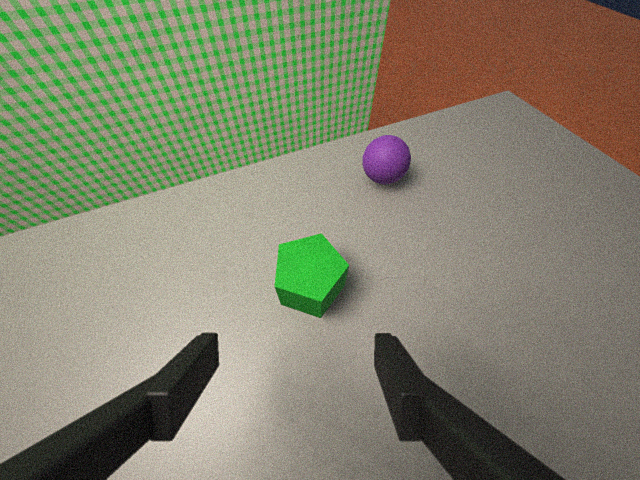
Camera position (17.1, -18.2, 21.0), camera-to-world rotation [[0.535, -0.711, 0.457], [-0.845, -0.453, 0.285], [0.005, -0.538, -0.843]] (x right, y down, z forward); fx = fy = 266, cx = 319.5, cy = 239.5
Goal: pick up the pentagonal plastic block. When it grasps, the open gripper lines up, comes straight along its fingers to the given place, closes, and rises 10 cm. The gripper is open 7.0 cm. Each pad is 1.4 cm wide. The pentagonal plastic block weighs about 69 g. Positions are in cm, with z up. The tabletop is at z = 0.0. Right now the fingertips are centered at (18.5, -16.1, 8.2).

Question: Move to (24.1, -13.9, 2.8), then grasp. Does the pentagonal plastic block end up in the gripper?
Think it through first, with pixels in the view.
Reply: Open fingertips: (272, 279) and (367, 279)
Their height above the table: 2.8 cm
Way in: clear.
The fingers overlap it by 2.0 cm from their tips.
Width at the pads: 5.0 cm
Once gripped, the pads press on it about 20° from head-on.
Weight: about 69 g
Center of mass: (309, 275)
The pads can hold that.
Answer: Yes.
